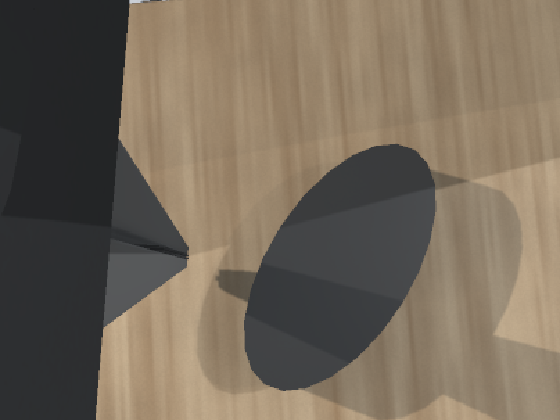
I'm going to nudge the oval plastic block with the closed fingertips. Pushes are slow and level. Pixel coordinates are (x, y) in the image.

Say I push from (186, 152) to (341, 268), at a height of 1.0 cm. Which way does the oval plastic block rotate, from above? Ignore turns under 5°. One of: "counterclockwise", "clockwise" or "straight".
straight
